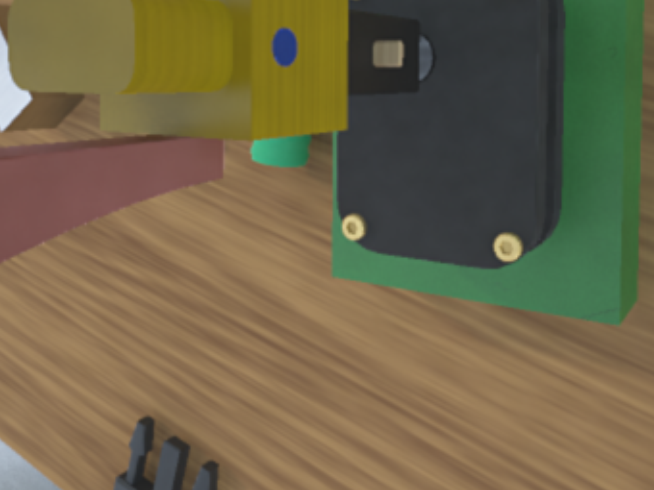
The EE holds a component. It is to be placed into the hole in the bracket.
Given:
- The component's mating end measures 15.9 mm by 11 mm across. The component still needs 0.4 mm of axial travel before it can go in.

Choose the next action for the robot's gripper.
It's lined up and straight, so push it straight in.
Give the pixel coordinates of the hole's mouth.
(401, 57)
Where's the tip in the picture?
(400, 57)
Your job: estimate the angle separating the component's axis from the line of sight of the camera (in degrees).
29°
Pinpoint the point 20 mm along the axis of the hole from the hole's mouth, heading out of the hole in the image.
(350, 55)
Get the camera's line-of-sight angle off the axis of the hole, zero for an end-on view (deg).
29°
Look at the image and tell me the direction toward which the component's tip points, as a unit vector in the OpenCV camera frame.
[0.46, -0.03, 0.89]
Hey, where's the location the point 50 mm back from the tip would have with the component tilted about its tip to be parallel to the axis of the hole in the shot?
(239, 49)
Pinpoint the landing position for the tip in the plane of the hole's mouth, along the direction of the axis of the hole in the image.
(401, 57)
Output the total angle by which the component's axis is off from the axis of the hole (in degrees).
0°
